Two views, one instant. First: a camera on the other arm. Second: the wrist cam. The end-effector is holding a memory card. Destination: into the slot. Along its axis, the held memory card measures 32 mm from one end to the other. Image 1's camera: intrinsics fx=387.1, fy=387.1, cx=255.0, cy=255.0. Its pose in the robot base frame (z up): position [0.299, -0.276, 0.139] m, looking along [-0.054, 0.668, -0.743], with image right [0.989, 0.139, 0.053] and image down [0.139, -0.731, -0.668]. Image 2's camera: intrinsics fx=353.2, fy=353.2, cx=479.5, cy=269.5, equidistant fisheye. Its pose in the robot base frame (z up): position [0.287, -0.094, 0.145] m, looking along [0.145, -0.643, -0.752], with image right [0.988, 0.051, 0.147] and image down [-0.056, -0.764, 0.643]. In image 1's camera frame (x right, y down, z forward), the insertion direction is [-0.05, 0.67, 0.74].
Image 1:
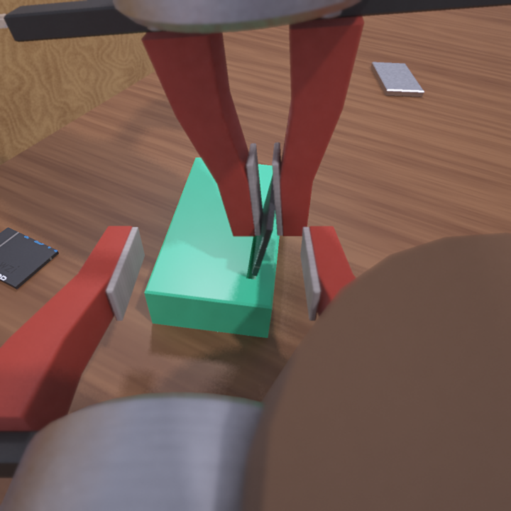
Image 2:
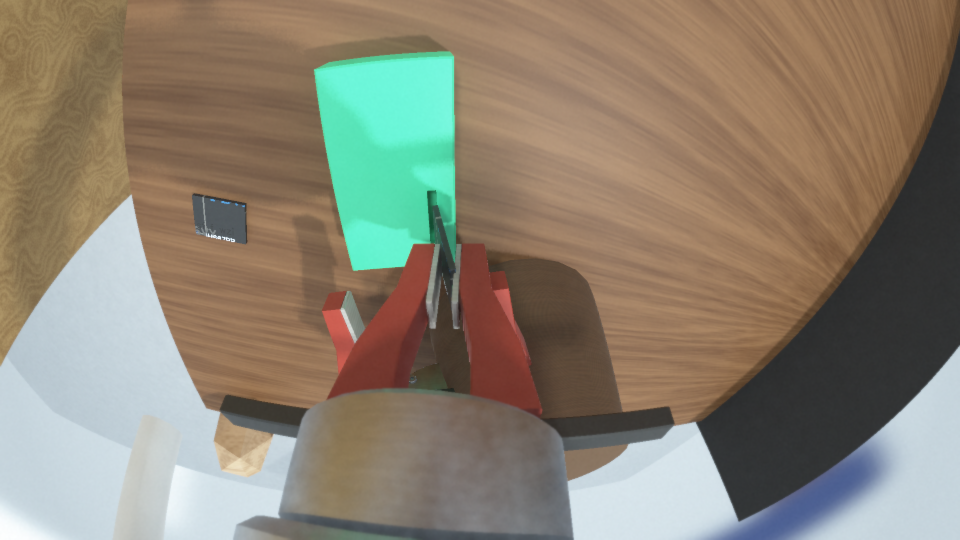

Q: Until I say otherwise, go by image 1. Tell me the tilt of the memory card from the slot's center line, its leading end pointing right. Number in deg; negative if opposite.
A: -7
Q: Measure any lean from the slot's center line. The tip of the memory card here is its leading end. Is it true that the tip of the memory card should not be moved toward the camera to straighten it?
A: No
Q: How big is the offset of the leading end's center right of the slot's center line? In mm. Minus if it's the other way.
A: 1.0
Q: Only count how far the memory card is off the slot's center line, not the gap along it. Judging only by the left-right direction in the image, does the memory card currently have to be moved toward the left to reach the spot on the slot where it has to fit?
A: Yes
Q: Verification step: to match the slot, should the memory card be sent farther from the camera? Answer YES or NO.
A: YES
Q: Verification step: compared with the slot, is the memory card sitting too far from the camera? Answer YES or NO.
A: NO
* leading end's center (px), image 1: (257, 249)
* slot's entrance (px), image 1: (254, 254)
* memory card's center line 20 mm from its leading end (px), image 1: (266, 220)
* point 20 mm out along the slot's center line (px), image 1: (257, 218)
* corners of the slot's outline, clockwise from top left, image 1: (253, 232), (262, 233), (255, 279), (246, 278)
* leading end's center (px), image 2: (436, 227)
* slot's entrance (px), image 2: (433, 218)
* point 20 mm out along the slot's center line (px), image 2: (435, 247)
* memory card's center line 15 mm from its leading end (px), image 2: (443, 255)
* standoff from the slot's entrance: 4.9 mm
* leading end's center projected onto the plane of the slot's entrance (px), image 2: (435, 221)
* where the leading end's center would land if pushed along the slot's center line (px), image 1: (256, 257)
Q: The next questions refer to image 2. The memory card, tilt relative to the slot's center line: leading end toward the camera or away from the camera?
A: toward
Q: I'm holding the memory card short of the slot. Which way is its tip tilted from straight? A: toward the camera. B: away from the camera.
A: A
